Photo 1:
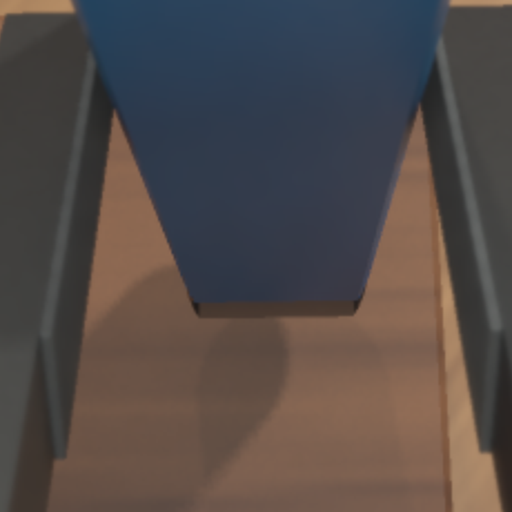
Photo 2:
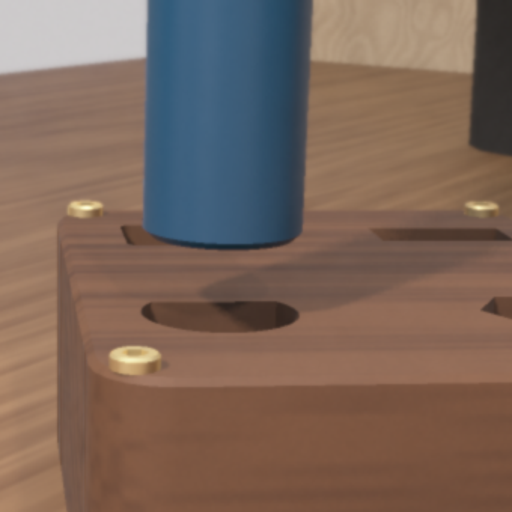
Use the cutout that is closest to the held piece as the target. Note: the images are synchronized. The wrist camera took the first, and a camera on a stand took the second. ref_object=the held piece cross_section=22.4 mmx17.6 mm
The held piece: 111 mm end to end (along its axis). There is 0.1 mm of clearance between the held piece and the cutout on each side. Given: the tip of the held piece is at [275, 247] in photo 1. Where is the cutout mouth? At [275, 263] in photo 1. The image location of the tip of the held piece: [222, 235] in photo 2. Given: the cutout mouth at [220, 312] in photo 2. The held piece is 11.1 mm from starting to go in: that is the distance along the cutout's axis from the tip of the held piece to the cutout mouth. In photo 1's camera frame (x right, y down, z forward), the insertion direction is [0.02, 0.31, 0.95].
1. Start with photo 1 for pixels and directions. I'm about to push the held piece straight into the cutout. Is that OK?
Yes. It's lined up and straight, so slide it straight in.
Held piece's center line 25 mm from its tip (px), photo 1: [272, 199]
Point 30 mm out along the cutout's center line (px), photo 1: [274, 212]
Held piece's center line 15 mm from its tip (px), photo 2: [225, 128]
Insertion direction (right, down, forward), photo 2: [-0.03, 0.96, 0.27]
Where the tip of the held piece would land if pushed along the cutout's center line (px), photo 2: [220, 312]
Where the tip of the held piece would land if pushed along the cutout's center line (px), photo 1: [275, 264]
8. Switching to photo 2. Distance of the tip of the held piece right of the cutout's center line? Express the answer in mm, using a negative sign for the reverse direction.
0
